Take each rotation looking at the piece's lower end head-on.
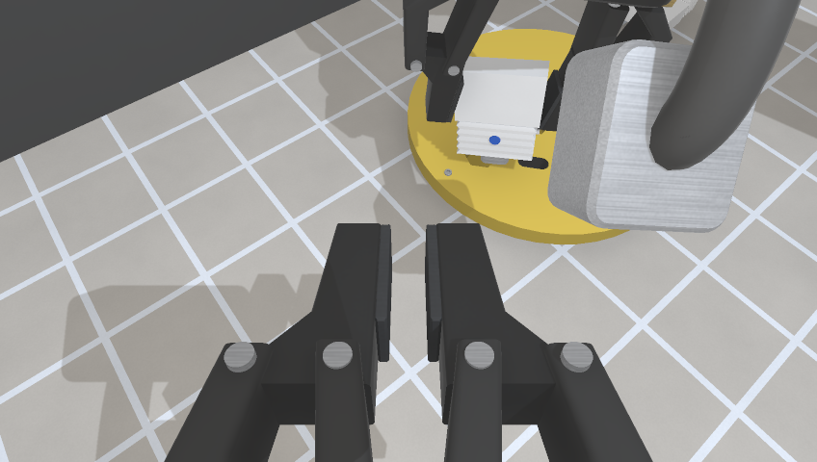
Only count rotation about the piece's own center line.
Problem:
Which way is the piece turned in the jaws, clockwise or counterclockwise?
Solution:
Counterclockwise

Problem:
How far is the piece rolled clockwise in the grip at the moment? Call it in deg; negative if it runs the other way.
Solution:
-18
